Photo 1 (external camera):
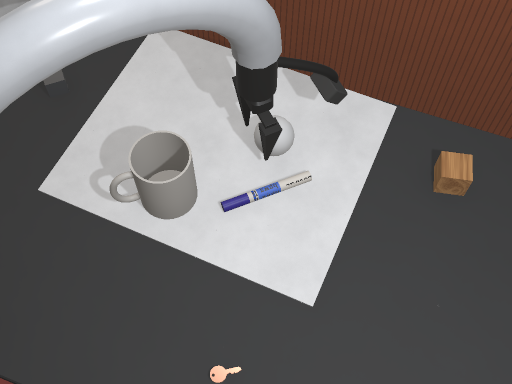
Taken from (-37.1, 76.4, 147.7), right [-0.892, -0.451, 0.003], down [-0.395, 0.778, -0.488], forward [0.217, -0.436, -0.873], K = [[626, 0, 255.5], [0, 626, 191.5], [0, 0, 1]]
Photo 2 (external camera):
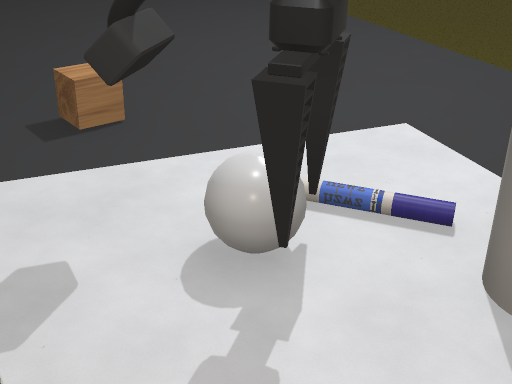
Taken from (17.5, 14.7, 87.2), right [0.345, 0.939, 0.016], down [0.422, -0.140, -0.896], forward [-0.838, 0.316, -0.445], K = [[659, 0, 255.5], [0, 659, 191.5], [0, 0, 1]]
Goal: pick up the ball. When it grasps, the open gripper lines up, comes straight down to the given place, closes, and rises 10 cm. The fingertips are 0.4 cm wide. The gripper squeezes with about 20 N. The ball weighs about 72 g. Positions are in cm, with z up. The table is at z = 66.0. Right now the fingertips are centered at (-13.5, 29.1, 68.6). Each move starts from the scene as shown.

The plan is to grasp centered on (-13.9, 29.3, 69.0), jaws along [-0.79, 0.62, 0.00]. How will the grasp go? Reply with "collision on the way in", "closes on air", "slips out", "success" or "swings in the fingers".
slips out

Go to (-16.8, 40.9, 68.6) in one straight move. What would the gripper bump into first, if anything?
Nothing

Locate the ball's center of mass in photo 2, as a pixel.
(255, 201)

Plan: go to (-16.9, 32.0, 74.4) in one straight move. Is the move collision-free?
Yes
